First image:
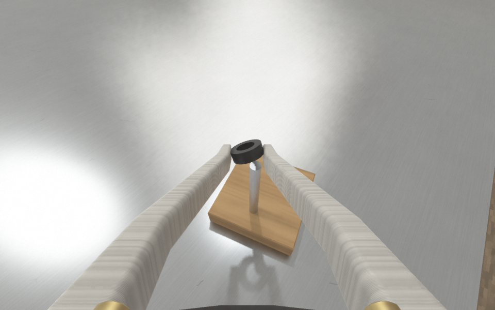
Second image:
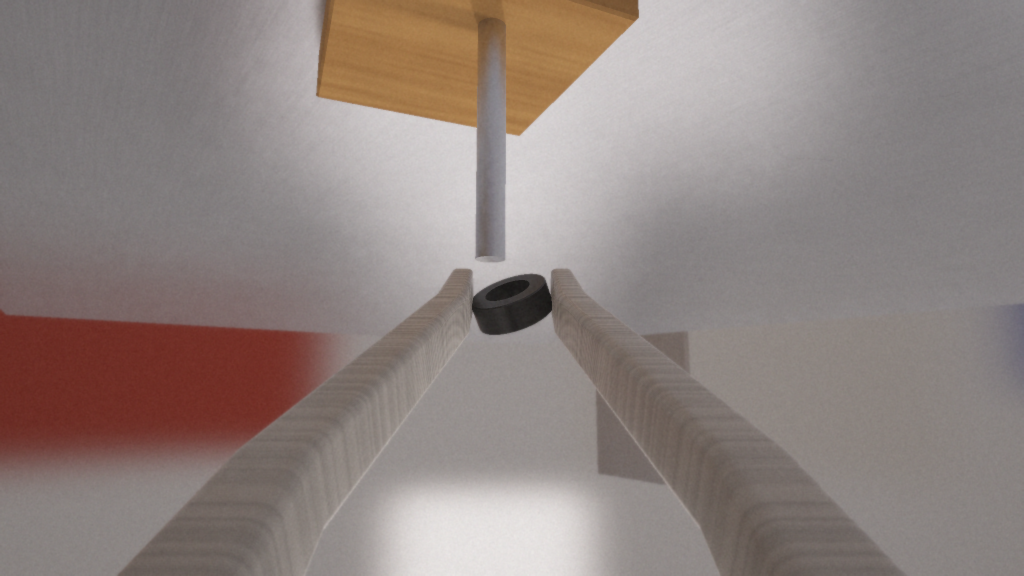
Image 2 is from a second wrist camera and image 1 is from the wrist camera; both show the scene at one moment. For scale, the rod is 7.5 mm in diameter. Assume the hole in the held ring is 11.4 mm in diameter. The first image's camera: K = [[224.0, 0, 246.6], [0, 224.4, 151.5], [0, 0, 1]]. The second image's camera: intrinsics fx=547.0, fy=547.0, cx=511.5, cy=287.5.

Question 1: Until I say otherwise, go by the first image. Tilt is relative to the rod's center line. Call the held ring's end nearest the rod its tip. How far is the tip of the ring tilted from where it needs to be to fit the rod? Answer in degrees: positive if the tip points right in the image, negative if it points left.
+19°

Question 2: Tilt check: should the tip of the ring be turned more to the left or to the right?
left

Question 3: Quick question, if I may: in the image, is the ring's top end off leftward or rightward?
It is off 19° leftward.

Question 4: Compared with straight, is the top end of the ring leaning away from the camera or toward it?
Away

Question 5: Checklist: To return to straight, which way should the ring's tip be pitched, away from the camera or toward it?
The tip should be pitched 29° away from the camera.

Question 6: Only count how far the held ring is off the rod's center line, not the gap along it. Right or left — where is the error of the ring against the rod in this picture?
Left
